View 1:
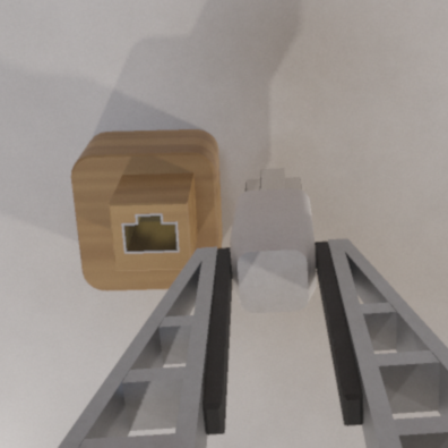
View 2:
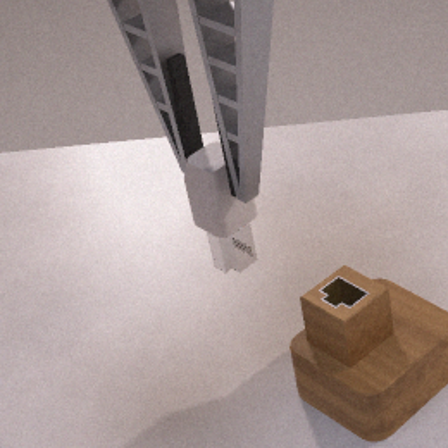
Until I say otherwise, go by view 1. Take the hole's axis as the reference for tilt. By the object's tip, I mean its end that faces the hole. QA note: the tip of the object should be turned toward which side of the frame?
Left

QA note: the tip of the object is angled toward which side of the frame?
Right

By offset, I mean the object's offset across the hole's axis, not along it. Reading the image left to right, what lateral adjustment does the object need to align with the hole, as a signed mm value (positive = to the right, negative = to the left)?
-26 mm

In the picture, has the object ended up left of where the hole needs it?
No

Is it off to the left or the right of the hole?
right

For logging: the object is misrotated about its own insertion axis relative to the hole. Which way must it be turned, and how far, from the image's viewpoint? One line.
clockwise 2.4 degrees

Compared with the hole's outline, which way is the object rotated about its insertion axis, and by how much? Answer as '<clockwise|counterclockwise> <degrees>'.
counterclockwise 2.4

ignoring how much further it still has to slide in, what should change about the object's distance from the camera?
make it farther

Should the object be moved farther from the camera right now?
Yes
